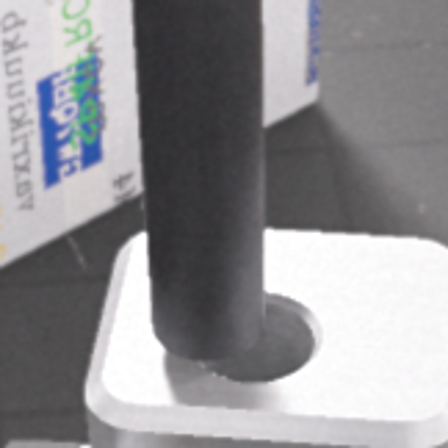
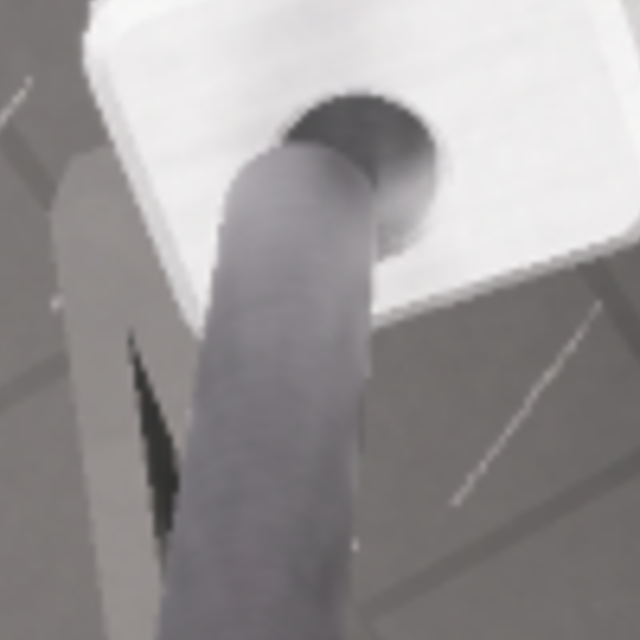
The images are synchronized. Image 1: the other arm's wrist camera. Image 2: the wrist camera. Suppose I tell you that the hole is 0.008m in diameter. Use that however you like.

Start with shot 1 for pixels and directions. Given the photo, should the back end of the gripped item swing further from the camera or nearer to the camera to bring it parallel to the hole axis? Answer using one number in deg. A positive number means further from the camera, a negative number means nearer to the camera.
-1
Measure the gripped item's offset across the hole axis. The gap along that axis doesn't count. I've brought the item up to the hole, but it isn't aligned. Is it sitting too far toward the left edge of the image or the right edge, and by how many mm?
The left edge, 3 mm
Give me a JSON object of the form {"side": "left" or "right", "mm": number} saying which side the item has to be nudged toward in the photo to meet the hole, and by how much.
{"side": "right", "mm": 3}
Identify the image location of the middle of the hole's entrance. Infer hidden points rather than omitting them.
(254, 335)
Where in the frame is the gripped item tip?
(207, 322)
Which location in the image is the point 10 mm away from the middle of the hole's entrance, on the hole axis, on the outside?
(253, 218)
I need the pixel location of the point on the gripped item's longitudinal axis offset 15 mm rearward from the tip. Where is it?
(201, 136)
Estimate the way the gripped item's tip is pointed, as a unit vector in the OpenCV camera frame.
[0.05, 0.74, 0.67]
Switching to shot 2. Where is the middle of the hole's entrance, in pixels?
(357, 176)
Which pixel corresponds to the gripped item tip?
(300, 217)
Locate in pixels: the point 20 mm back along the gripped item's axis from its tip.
(278, 401)
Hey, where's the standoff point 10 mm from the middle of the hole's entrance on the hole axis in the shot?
(351, 266)
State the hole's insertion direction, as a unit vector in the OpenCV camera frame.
[0.10, -0.59, 0.80]
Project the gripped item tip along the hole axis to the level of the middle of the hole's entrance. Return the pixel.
(301, 205)
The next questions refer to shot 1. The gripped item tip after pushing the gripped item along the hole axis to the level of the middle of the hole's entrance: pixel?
(208, 337)
